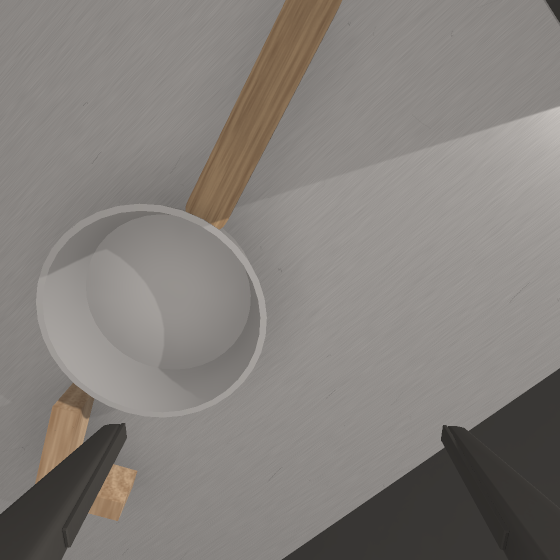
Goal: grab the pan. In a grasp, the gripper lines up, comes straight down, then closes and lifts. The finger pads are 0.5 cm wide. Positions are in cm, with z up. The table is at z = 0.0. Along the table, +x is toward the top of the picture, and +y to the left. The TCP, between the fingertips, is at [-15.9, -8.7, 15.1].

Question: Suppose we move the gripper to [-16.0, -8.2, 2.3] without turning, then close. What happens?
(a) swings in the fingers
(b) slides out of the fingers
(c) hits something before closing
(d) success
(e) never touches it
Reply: a

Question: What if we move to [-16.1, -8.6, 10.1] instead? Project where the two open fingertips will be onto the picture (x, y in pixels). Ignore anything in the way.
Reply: [166, 355] and [394, 357]

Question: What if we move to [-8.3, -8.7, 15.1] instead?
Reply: [91, 152] and [477, 155]

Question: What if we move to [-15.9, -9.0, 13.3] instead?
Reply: [154, 395] and [431, 397]

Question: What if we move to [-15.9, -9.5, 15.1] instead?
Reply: [156, 430] and [471, 432]

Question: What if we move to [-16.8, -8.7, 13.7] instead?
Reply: [143, 424] and [423, 426]

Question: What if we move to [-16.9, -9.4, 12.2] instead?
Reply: [177, 401] and [430, 403]

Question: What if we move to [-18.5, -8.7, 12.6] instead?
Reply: [156, 447] and [409, 448]
